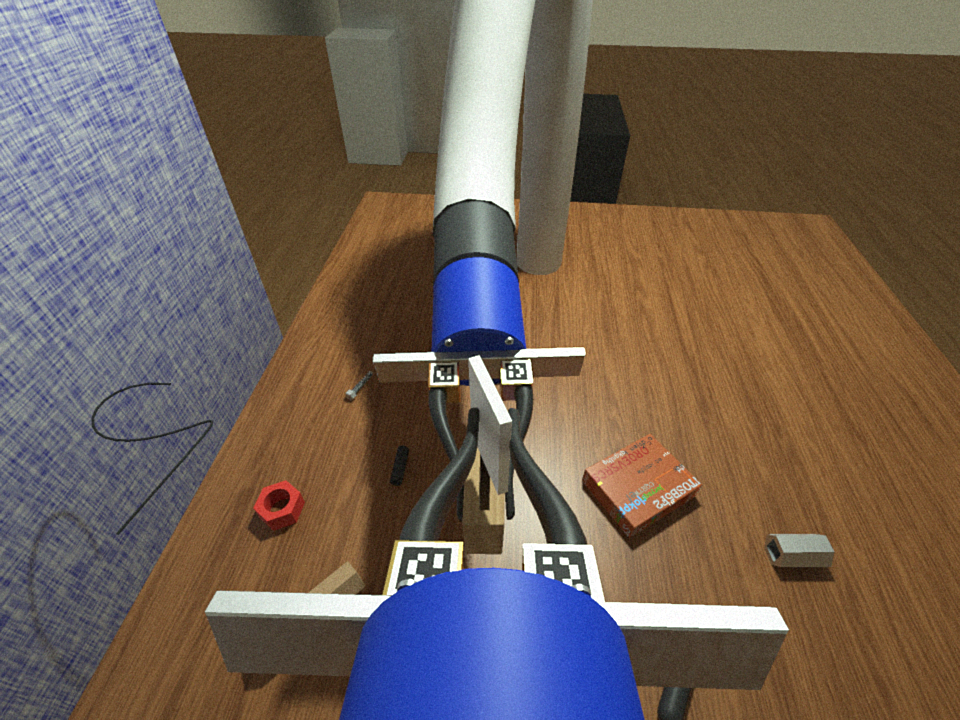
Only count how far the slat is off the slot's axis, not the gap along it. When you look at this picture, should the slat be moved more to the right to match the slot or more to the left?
left

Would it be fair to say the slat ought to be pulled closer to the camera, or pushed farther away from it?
pushed

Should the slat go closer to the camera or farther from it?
Farther

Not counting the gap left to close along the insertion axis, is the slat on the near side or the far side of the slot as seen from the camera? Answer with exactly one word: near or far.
near

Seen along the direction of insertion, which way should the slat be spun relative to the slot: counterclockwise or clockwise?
It should be spun clockwise.

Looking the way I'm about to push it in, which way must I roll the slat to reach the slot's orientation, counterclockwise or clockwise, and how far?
Clockwise, 22°.

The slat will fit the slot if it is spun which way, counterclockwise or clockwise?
clockwise

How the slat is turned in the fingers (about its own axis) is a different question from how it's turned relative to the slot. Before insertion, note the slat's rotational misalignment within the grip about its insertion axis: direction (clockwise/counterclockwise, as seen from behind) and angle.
Counterclockwise, 22°

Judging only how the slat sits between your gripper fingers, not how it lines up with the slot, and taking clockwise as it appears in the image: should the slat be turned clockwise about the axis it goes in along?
Yes
